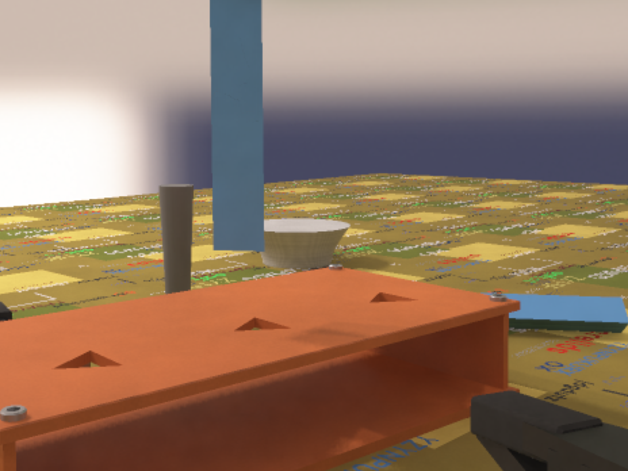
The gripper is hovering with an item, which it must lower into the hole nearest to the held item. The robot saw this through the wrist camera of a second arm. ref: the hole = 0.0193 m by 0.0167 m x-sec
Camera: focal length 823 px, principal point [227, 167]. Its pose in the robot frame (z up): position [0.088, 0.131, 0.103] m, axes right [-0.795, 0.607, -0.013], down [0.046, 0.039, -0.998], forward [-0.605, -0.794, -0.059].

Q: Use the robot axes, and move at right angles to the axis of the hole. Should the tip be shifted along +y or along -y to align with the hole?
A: +y
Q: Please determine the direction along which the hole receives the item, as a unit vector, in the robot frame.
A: [0.00, 0.00, -1.00]
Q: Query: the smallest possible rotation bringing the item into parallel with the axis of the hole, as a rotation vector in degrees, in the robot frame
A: [0, 0, 0]
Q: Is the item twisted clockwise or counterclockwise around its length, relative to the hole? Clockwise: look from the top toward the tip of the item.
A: clockwise
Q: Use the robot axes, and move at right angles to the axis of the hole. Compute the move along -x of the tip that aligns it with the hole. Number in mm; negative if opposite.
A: 2
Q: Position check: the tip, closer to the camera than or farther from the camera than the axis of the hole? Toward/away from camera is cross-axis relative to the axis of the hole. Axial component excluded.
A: farther
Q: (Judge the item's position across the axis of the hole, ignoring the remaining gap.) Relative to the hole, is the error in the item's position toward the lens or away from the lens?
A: Away from the lens
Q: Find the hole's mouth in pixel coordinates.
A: [260, 325]
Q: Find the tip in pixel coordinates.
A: [242, 248]
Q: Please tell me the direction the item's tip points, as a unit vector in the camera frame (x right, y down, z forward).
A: [0.01, 1.00, 0.06]
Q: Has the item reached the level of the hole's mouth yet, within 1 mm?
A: no
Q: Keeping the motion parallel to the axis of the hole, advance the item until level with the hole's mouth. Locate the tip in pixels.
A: [242, 322]
